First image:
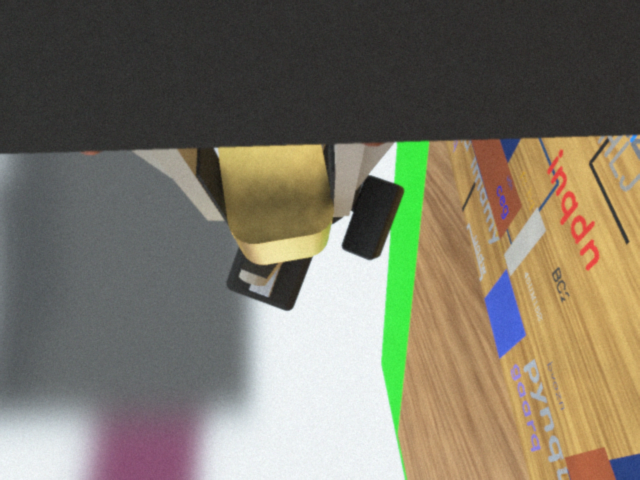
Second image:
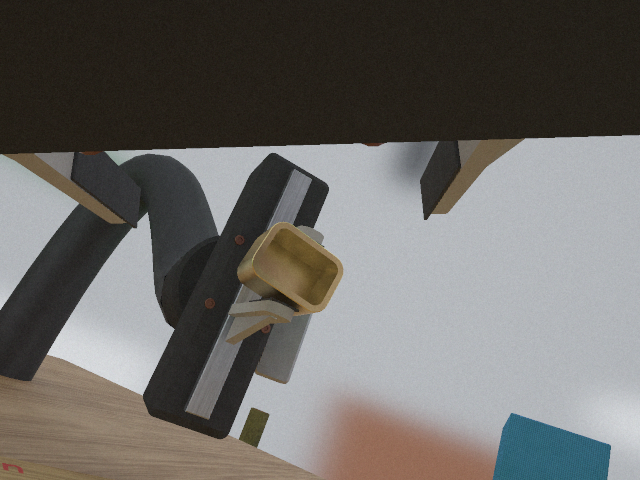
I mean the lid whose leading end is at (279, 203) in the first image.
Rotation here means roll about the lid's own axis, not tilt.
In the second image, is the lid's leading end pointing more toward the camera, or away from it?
Toward

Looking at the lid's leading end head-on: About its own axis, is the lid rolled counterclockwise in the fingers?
No
